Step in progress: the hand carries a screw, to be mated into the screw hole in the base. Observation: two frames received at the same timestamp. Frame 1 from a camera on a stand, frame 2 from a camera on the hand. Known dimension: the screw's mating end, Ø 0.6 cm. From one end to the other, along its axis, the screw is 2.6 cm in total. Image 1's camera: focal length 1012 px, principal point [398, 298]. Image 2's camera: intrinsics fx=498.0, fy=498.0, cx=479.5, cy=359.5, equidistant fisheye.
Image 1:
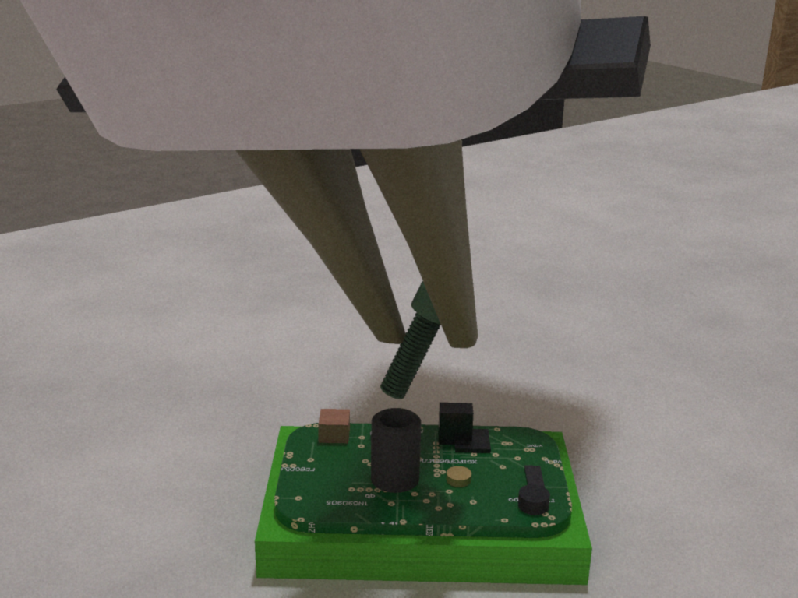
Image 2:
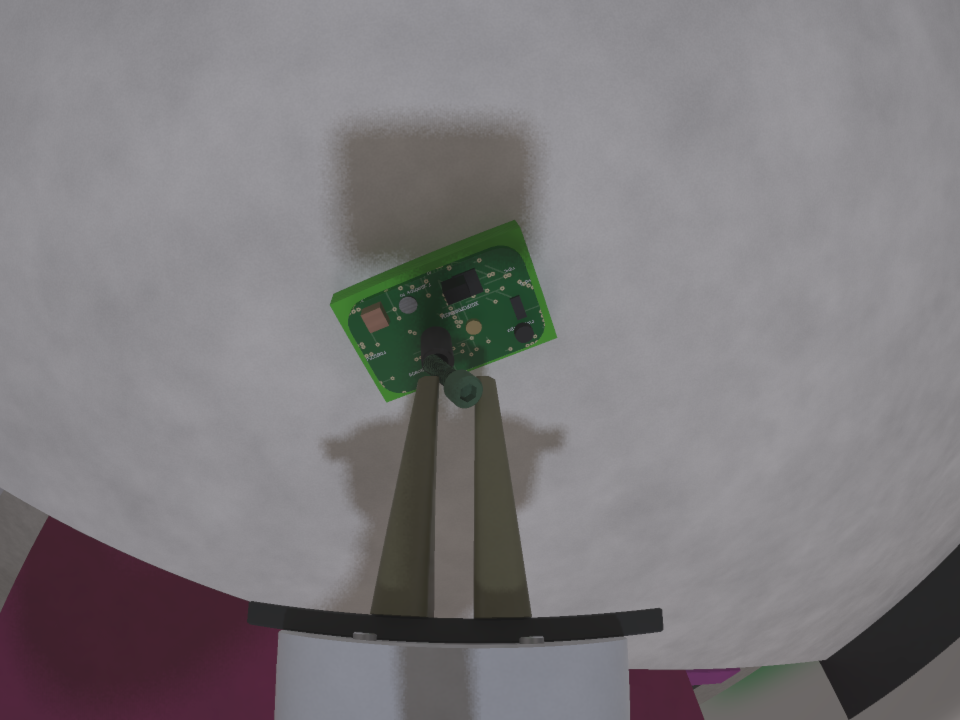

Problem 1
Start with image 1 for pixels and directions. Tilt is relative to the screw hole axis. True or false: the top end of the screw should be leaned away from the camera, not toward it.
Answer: False

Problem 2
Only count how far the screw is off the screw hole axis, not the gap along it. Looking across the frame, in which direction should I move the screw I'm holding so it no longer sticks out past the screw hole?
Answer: To the right.

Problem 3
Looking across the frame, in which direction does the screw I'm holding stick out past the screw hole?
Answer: To the left.

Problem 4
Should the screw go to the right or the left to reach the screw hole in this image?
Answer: The right

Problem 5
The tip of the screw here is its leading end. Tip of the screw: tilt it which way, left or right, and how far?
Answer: 23° to the right

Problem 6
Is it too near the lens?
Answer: No

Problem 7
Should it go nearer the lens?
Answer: Yes
